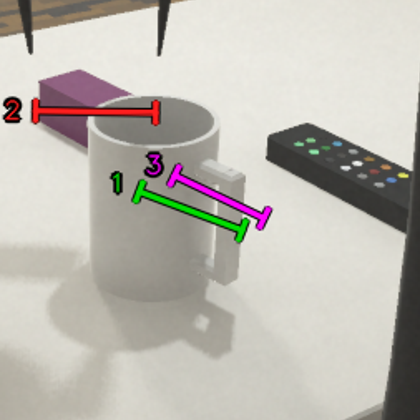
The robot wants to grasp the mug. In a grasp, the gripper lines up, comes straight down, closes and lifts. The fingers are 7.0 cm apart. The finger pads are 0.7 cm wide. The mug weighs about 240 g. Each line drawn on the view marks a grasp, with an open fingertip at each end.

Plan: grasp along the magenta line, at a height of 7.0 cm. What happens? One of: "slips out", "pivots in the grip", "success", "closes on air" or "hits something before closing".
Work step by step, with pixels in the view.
Open fingertips: (174, 175) and (263, 218)
Way in: clear.
The fingers overlap it by 3.2 cm from their tips.
Width at the pads: 3.1 cm
Once gripped, the pads press on it about 5° from head-on.
Weight: about 240 g
Center of mass: (159, 210), 4.4 cm horizontally from the middle of where it's gripped
The pads can hold that.
Answer: success
